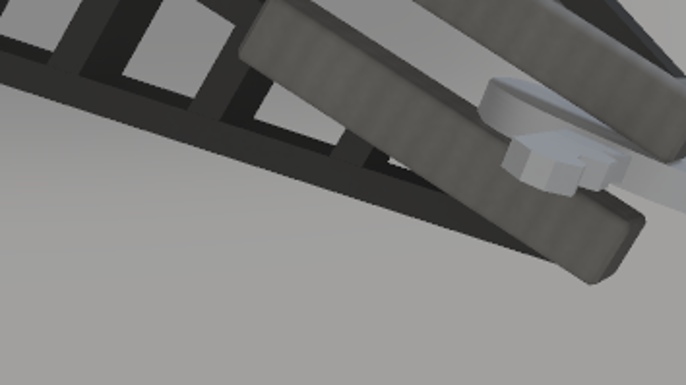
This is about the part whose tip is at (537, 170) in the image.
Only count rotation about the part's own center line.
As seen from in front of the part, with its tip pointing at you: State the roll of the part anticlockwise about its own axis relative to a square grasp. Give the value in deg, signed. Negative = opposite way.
9
